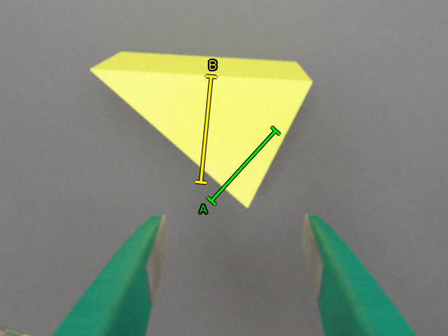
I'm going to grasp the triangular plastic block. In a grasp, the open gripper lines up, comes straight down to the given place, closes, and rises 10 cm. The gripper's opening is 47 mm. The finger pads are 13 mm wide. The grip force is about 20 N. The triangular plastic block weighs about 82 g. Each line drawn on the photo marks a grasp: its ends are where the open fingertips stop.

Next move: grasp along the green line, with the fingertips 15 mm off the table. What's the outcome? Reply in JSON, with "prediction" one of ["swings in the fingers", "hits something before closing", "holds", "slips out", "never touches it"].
{"prediction": "hits something before closing"}
